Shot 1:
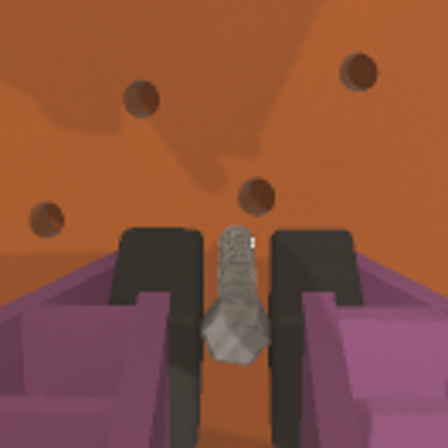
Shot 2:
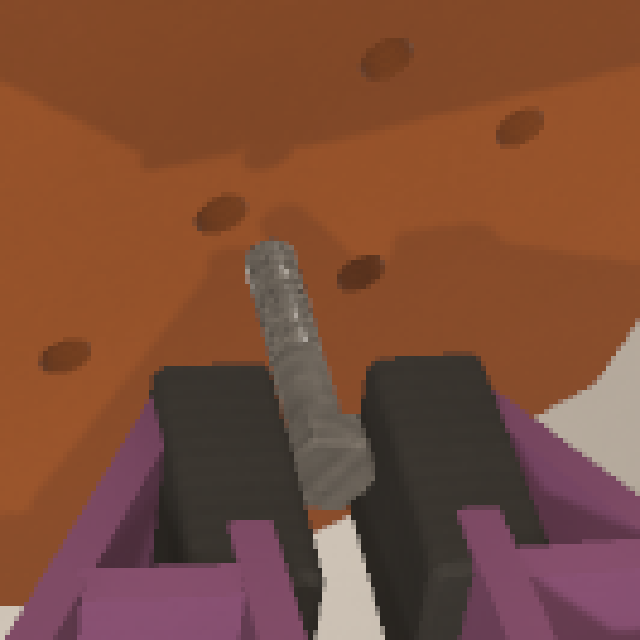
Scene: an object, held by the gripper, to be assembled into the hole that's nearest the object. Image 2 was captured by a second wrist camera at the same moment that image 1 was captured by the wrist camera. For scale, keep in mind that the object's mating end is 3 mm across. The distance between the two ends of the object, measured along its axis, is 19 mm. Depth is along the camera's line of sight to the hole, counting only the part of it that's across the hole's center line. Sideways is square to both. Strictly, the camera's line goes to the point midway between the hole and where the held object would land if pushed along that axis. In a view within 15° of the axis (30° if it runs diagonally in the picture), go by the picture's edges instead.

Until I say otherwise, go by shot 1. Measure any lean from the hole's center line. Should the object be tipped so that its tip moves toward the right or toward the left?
Its tip should move toward the right.
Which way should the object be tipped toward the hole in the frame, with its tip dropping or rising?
dropping
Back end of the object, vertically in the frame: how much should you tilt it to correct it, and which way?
14°, up
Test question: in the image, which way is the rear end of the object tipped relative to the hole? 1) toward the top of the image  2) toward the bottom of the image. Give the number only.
2
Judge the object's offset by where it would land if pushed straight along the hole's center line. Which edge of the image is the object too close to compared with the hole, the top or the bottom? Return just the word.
bottom
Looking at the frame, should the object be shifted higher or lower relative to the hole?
Higher
